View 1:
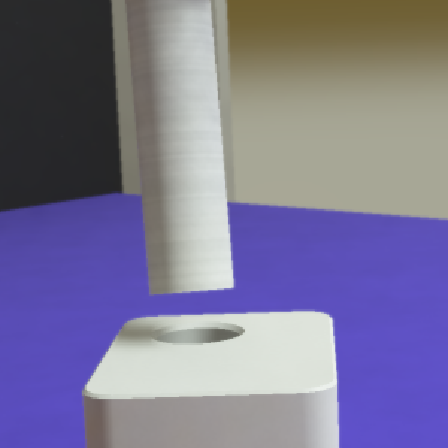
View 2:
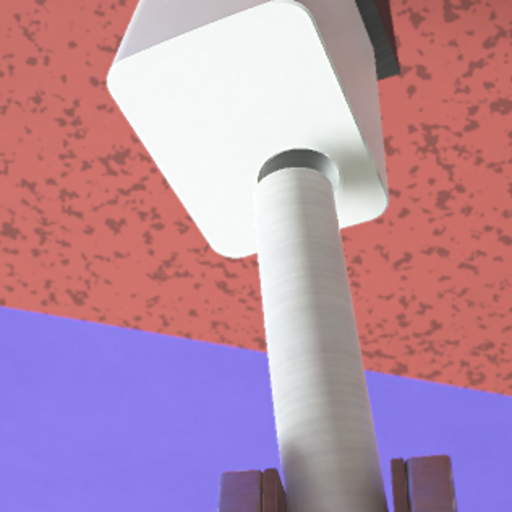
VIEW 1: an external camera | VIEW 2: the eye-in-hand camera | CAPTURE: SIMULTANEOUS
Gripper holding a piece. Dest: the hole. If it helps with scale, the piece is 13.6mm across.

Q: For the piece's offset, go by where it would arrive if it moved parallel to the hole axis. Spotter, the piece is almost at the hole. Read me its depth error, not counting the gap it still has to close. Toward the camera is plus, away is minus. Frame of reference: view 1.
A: +3.7 mm

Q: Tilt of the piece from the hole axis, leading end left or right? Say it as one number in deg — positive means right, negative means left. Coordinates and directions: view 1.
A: 2

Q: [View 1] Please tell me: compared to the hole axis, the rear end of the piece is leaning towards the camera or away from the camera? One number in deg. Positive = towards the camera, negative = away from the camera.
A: -11

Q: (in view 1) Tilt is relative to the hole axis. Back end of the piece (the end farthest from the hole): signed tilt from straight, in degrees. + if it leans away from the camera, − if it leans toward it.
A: 11°
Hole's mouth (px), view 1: [197, 332]
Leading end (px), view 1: [192, 291]
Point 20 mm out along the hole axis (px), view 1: [191, 213]
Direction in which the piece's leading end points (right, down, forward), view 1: [0.08, 1.00, -0.02]
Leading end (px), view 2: [293, 194]
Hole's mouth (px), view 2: [300, 182]
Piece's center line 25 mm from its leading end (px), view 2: [309, 319]
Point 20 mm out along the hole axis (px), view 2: [299, 259]
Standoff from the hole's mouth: 7.8 mm
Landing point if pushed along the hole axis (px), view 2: [294, 166]
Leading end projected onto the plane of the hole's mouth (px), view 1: [194, 338]
